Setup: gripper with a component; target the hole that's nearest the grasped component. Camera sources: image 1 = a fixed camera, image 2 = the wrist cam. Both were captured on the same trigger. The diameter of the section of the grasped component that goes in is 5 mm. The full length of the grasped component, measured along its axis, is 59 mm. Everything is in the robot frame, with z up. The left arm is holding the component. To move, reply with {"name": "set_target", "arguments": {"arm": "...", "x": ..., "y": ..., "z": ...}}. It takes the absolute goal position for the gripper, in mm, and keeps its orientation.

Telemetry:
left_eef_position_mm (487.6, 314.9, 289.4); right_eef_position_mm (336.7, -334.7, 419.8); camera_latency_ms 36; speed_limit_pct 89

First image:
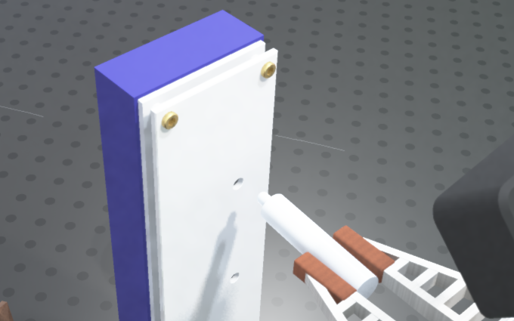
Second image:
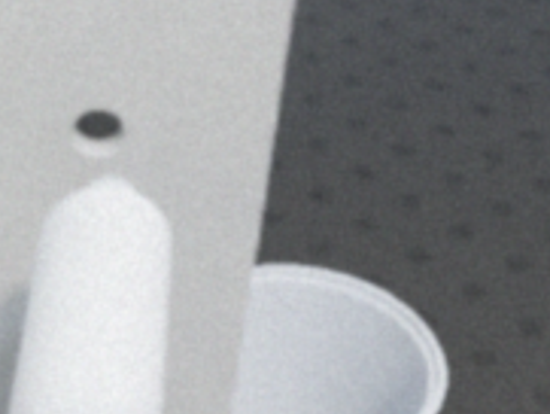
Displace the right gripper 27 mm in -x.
{"name": "set_target", "arguments": {"arm": "right", "x": 309.7, "y": -334.7, "z": 419.8}}
